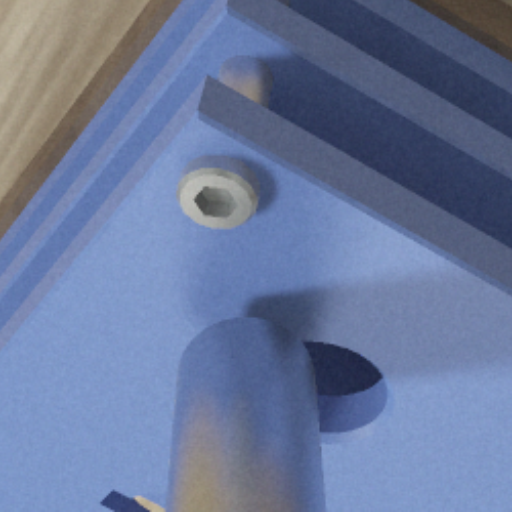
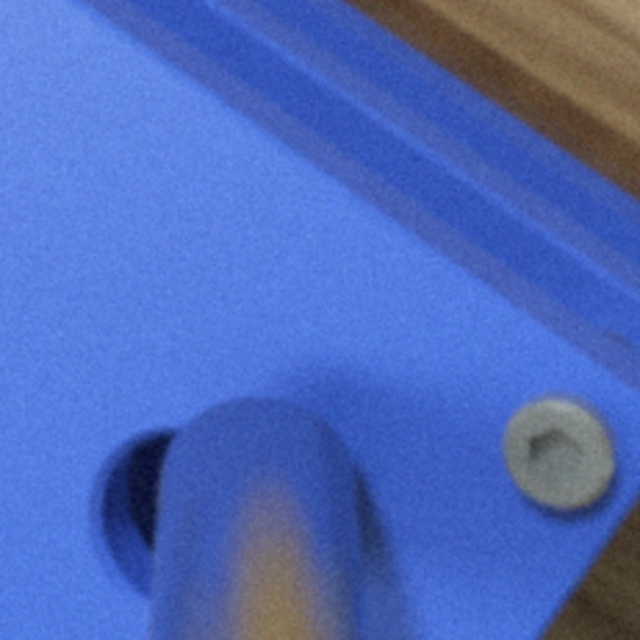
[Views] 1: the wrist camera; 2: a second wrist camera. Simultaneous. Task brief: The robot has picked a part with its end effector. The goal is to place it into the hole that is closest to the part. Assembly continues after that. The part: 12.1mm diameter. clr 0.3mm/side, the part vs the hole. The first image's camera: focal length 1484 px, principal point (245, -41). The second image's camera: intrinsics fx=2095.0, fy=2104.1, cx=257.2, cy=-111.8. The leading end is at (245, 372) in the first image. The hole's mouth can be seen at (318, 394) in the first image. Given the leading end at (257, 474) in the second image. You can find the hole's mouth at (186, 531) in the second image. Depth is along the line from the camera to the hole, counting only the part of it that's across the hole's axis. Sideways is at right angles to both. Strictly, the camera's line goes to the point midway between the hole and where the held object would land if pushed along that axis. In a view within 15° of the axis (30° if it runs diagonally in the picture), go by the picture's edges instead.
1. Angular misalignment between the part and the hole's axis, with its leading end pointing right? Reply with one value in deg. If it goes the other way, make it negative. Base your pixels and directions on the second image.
-20

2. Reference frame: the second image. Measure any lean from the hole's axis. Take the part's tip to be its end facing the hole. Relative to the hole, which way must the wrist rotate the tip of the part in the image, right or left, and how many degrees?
Right, 20 degrees

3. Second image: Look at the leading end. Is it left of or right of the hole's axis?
right

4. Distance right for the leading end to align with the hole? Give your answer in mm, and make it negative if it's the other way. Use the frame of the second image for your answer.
-1.0

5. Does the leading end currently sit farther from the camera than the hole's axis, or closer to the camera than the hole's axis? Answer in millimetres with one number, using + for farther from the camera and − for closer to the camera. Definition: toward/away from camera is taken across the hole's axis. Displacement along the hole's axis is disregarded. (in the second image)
-8.8

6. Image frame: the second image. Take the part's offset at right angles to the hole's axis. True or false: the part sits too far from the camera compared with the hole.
False
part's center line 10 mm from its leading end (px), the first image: (245, 437)
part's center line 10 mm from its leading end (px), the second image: (257, 566)
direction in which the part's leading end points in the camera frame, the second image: [0.00, -0.26, 0.96]
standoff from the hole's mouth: 3.7 mm
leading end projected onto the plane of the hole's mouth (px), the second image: (277, 452)
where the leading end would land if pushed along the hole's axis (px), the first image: (252, 339)
